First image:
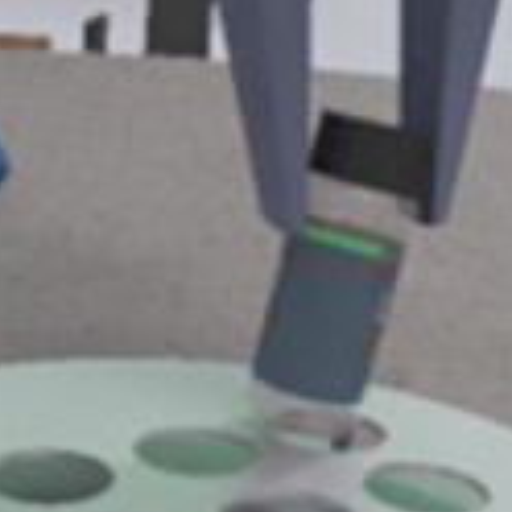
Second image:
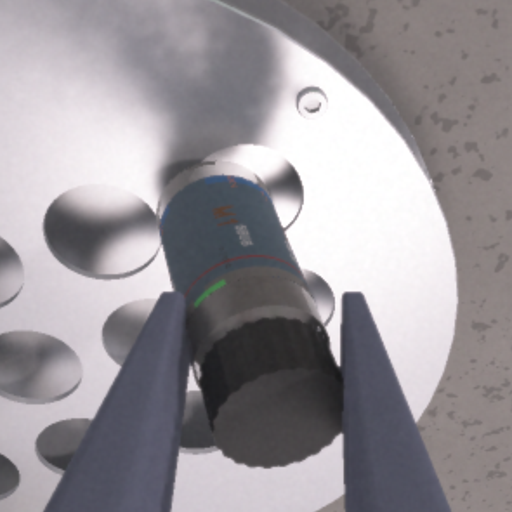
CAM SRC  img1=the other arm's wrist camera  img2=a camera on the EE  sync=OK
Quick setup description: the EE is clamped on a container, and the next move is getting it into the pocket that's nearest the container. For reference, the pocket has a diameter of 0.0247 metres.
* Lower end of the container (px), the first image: (298, 417)
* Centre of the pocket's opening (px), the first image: (328, 429)
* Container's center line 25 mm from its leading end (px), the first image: (329, 300)
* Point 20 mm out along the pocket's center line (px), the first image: (338, 336)
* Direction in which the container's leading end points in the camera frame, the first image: [-0.24, 0.91, 0.33]
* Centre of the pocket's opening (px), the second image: (245, 197)
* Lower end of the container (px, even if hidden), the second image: (212, 206)
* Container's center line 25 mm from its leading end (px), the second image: (236, 280)
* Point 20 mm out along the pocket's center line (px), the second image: (250, 255)
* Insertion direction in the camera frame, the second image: [-0.09, -0.68, 0.72]
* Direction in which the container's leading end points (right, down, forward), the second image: [-0.26, -0.66, 0.70]
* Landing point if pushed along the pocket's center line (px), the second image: (212, 199)
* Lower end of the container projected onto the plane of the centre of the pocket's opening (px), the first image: (296, 430)
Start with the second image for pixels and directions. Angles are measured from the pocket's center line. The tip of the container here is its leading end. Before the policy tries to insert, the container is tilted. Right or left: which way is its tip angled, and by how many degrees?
Left, 10 degrees
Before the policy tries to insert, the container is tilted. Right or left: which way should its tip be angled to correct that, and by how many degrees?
Right, 10 degrees
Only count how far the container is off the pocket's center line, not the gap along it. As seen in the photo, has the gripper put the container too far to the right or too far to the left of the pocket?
It has put it too far to the left.
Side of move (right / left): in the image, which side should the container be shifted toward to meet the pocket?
Right
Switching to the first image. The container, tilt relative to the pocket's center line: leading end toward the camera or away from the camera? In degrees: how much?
4° toward
